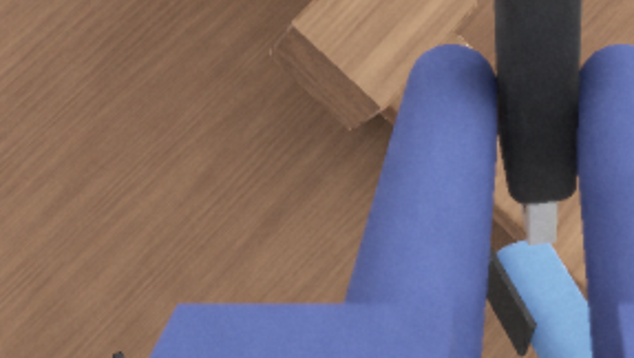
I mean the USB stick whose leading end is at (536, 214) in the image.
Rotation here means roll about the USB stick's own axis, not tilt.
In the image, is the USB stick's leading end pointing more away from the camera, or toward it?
away

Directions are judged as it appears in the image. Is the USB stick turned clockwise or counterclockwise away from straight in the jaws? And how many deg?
counterclockwise, 9°
